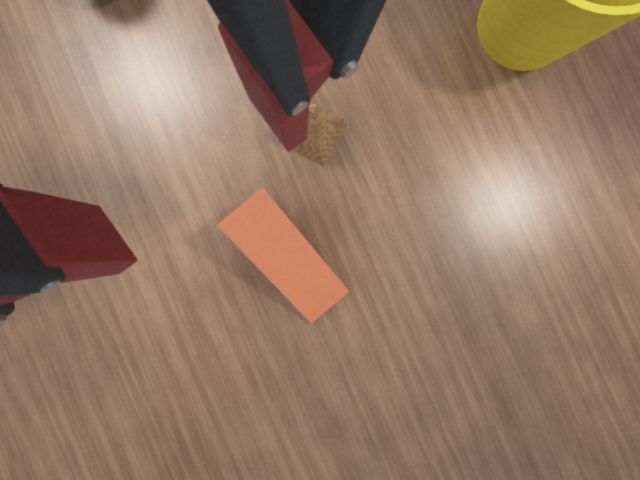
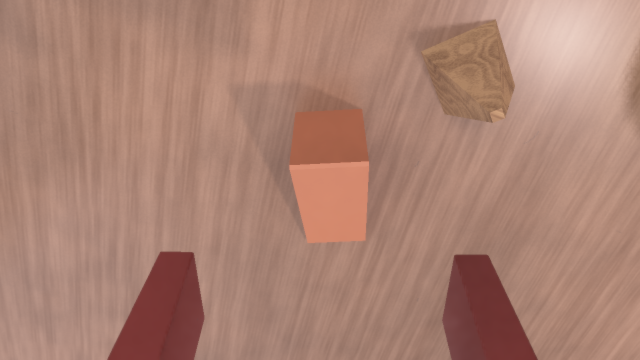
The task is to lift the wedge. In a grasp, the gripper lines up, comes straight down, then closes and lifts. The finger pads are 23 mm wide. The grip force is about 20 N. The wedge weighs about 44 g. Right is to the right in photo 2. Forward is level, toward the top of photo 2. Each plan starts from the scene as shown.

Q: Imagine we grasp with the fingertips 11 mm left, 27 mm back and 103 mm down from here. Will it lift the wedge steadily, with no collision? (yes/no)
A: yes

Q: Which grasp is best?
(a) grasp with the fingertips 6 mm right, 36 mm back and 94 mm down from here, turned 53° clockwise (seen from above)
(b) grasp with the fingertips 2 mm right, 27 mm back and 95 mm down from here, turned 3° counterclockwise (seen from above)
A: (b)

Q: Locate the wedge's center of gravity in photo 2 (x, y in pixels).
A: (331, 178)

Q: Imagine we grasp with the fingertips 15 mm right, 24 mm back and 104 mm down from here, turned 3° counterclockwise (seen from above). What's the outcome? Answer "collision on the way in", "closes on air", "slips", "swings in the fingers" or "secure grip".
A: secure grip

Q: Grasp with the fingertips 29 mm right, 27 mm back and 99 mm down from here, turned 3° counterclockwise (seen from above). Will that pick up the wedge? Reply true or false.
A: false

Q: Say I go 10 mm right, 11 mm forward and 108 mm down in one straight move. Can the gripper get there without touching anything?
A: No

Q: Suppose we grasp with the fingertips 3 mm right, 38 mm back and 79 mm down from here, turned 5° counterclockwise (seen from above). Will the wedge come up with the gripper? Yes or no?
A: No

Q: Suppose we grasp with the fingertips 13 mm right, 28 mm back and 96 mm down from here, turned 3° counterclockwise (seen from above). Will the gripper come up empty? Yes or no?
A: No

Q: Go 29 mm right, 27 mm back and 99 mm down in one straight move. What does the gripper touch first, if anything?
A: The wedge

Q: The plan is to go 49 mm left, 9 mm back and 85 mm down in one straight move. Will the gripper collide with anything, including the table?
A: Yes.

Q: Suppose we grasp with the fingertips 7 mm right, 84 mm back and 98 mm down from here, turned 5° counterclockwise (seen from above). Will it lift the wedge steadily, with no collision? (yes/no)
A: no

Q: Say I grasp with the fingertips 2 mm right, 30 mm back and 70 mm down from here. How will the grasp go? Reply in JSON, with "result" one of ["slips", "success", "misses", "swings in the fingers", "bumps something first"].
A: {"result": "misses"}
